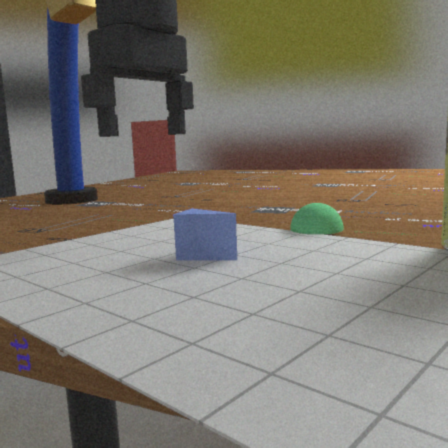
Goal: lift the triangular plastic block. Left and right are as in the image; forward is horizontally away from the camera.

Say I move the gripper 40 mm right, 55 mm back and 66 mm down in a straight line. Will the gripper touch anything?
No
